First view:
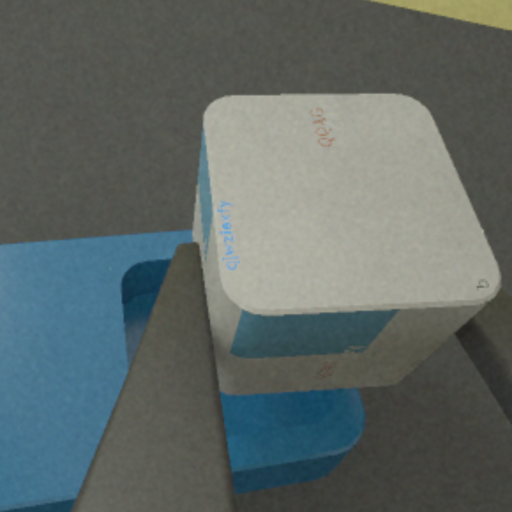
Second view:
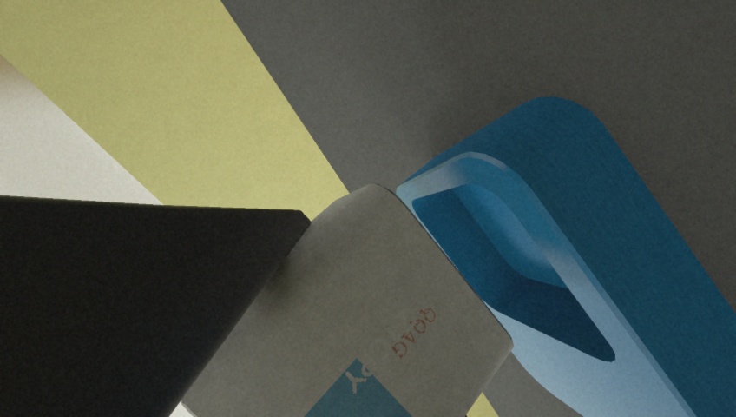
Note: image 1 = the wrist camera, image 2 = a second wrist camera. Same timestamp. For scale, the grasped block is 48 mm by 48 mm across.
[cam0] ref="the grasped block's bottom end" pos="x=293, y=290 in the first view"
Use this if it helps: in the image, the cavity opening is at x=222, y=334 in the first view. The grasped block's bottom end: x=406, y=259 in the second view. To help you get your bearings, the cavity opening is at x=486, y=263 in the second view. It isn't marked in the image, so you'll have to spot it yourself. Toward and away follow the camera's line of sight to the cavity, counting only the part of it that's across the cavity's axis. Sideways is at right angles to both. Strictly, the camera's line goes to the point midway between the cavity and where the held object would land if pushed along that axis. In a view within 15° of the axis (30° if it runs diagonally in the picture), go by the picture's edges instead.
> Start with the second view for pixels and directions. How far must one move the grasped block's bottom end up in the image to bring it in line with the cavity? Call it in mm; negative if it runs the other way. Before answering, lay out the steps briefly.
Leading end at x=406, y=259, cavity at x=486, y=263
Gap along the axis ≈ 17.7 mm
Pushed straight in, it lands at x=452, y=219
Its miss has a component of 55.0 px up in the image
Scale that way ≈ 3.67 px/mm
Offset = 55.0 / 3.67 = 15.0 mm
Answer: -15.0
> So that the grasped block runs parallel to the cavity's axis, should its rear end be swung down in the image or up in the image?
Up
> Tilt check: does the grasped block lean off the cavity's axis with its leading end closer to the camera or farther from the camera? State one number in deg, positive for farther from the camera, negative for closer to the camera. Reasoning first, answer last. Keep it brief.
If it were straight, the grasped block would be seen about 80° from end-on
It's seen about 75° from end-on
Its rear end leans 80 - 75 = 5° closer to the camera, so its leading end points farther from the camera
Answer: 5
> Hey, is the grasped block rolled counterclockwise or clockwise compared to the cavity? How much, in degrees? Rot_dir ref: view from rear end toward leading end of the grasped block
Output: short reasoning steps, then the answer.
Across its leading end, its midline runs from x=352, y=194 to x=455, y=318
Matched to the cavity, that would run from x=350, y=195 to x=460, y=320
So it's rolled about 5° clockwise
Answer: 5° clockwise
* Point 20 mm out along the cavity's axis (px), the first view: x=233, y=294
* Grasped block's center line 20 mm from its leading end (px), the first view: x=310, y=251
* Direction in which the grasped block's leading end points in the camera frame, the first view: [-0.06, 0.62, 0.79]
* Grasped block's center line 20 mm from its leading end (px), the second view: x=354, y=313
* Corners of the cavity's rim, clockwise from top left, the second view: x=406, y=201, x=487, y=177, x=633, y=376, x=485, y=306
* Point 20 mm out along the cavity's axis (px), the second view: x=435, y=309
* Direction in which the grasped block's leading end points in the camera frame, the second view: [0.71, -0.65, 0.28]
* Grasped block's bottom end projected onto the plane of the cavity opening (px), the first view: x=278, y=325
